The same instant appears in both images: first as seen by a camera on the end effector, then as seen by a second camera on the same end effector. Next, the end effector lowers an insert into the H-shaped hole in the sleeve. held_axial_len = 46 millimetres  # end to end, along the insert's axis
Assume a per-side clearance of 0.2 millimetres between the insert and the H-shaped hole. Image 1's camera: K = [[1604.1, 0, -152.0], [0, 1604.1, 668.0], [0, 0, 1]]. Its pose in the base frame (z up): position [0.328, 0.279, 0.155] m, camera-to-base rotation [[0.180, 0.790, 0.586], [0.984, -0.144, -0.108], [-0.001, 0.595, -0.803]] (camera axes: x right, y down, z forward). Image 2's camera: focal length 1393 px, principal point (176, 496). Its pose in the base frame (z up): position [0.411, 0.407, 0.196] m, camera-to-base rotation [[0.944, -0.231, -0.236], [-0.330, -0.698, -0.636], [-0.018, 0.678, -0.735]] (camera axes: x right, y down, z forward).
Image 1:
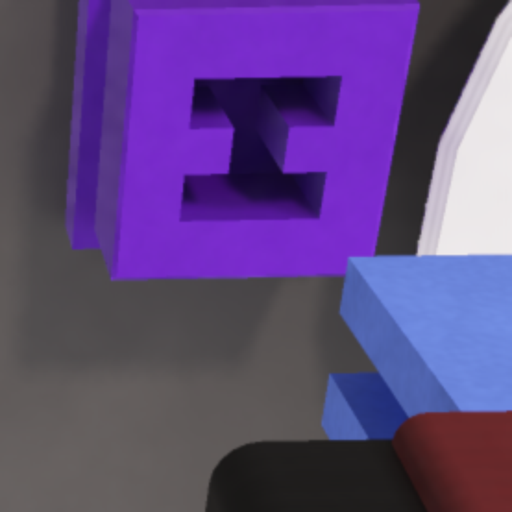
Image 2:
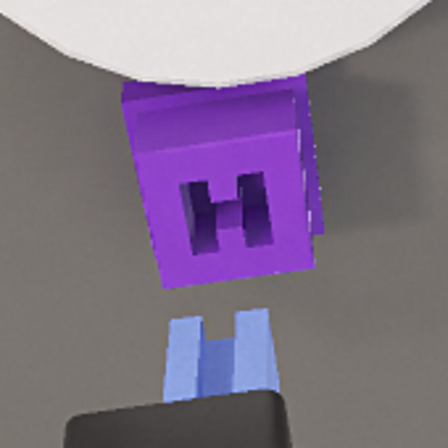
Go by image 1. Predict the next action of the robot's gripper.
Tilt the insert's back end 2° toward the bottom of the picture, pivoting on its leading end. Move the insert 3.3 mm left. Then push it straight in.
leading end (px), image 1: (420, 337)
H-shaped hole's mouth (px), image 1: (258, 150)
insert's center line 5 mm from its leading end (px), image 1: (443, 368)
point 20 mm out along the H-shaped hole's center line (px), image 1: (312, 240)
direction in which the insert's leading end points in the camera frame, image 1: [0.00, -0.57, 0.82]
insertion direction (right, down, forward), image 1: [0.00, -0.60, 0.80]
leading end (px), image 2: (226, 349)
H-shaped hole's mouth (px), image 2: (227, 214)
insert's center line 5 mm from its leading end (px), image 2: (225, 374)
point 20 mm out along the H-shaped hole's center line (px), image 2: (228, 293)
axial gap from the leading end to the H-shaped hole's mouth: 36.9 mm
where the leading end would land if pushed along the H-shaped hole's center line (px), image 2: (224, 195)
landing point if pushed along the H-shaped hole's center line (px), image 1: (296, 150)

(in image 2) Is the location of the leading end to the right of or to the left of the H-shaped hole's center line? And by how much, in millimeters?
left, 0.4 mm

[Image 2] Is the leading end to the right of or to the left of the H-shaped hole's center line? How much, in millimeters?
left, 0.4 mm
